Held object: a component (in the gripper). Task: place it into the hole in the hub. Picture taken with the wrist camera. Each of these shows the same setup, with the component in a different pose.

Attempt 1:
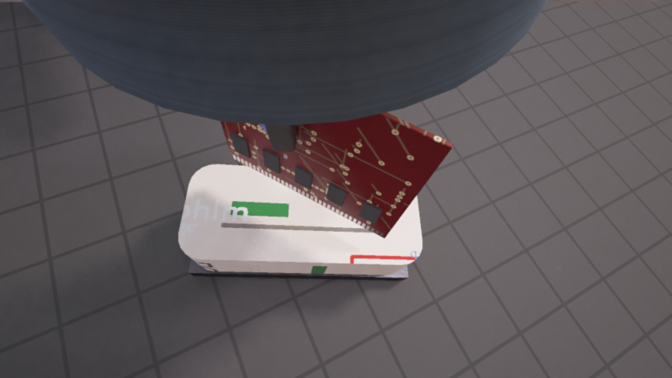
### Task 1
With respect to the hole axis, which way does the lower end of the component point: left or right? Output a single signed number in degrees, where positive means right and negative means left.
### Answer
+1.0
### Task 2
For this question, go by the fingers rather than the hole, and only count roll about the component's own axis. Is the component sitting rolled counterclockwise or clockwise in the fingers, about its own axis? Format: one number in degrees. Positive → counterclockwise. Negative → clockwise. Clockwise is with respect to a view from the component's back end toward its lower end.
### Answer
-27.8
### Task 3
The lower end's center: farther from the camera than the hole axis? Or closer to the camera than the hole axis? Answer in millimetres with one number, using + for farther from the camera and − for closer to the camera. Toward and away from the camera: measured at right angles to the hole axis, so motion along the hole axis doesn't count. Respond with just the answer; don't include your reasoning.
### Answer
+8.3
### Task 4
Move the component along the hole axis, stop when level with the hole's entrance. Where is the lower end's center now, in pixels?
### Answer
(304, 211)
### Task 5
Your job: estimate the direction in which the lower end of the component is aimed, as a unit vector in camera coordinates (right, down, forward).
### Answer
[-0.11, 0.47, 0.87]

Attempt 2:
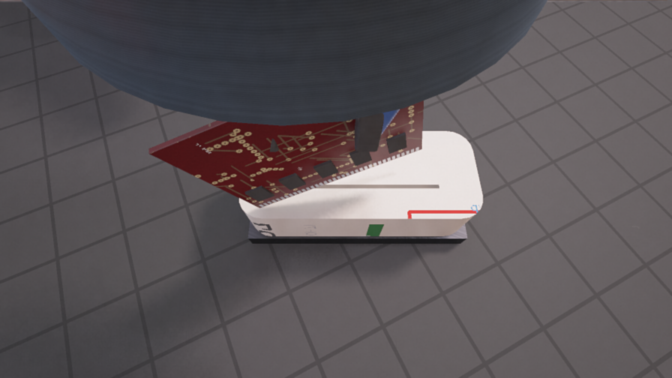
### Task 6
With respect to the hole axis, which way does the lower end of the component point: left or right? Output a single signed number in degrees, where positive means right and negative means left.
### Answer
+13.0
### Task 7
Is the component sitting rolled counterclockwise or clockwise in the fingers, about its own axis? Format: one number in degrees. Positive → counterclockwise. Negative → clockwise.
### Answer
+16.3
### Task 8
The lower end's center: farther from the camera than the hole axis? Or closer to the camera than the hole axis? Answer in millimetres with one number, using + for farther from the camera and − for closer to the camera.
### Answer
-2.7
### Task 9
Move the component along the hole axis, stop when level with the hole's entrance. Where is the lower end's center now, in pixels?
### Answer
(337, 189)
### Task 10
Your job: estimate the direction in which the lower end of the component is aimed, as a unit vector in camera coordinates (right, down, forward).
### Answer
[0.24, 0.28, 0.93]

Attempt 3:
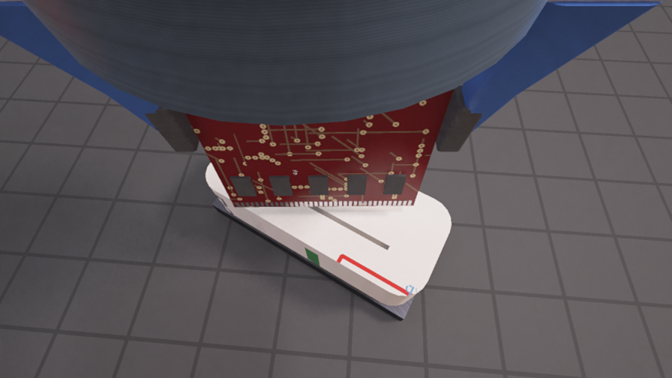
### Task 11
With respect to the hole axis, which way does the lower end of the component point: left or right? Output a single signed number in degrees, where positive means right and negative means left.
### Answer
0.0
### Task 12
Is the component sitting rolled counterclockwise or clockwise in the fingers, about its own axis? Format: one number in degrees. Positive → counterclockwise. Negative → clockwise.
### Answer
-0.1
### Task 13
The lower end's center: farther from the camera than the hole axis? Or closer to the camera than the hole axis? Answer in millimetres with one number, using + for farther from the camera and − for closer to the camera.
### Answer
-3.8
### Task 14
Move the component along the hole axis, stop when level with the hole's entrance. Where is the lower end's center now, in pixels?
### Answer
(324, 213)
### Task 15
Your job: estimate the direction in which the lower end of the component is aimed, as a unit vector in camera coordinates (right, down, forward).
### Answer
[0.02, 0.58, 0.82]

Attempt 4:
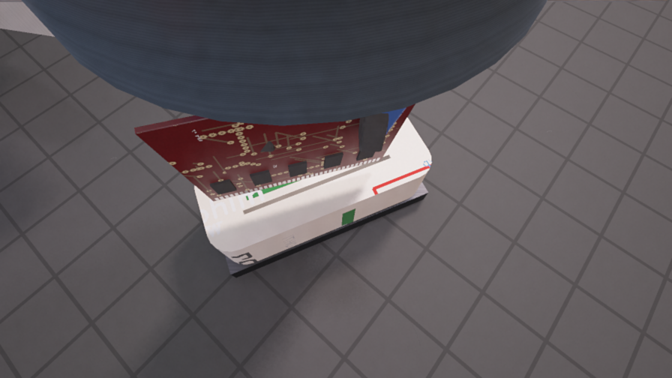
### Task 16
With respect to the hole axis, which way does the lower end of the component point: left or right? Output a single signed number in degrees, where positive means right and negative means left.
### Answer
-3.1
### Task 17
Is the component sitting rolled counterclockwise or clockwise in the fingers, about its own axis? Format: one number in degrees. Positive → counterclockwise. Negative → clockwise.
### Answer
+16.2
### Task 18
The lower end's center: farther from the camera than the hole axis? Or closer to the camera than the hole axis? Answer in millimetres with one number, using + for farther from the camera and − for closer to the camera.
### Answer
-2.3
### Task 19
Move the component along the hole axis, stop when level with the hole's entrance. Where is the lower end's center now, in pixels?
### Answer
(302, 190)
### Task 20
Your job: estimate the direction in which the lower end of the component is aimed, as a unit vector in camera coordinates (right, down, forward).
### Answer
[-0.08, 0.28, 0.96]
